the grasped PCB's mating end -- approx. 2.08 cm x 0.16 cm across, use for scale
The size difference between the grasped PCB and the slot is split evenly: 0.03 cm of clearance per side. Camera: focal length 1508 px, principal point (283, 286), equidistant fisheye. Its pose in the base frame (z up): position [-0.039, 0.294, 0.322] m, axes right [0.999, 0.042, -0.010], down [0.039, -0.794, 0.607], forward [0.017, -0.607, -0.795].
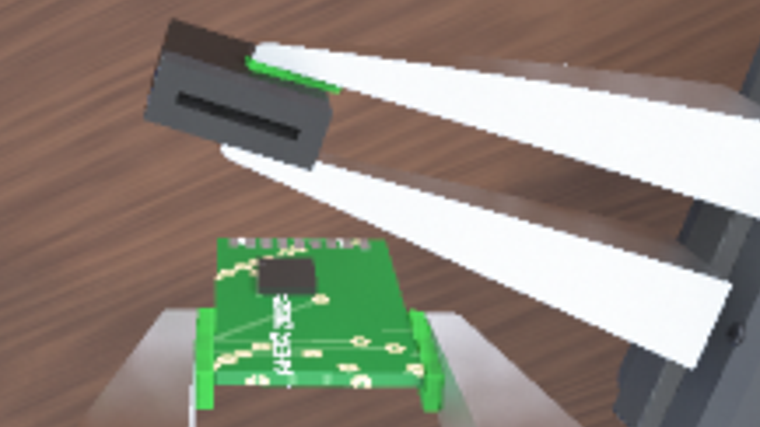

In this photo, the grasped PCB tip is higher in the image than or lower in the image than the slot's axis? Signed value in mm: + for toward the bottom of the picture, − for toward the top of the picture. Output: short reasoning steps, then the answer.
Leading end at (301, 244), slot at (237, 116)
Gap along the axis ≈ 67.4 mm
Pushed straight in, it lands at (283, 113)
Its miss has a component of 2.7 px toward the top of the picture
Scale that way ≈ 5.81 px/mm
Offset = 2.7 / 5.81 = 0.5 mm
Final answer: -0.5

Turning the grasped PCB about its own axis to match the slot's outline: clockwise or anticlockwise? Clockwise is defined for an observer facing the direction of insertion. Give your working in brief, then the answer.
Across its leading end, its midline runs from (217, 242) to (384, 245)
Matched to the slot, that would run from (221, 219) to (379, 268)
So it's rolled about 17° anticlockwise
Final answer: clockwise

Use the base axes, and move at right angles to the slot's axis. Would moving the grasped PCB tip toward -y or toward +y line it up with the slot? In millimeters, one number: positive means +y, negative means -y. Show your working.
Move to the right ≈ -7.6 mm, along [1.00, 0.03, -0.04]
Move toward the bottom of the picture ≈ 0.5 mm, along [0.04, -0.96, 0.29]
y: -7.6 × 0.03 + 0.5 × -0.96 = -0.7 mm
Final answer: -0.7

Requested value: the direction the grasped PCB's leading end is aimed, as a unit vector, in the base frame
[-0.03, -0.29, -0.96]

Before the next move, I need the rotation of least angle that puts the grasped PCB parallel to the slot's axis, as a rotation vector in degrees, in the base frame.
[0, 0, 0]

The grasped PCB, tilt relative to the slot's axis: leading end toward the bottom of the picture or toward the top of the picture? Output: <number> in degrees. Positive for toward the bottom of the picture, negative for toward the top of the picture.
0

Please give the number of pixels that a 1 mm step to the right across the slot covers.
6.0

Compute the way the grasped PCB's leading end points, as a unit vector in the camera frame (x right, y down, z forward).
[-0.03, -0.35, 0.94]

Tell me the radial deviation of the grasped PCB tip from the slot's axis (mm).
7.7 mm
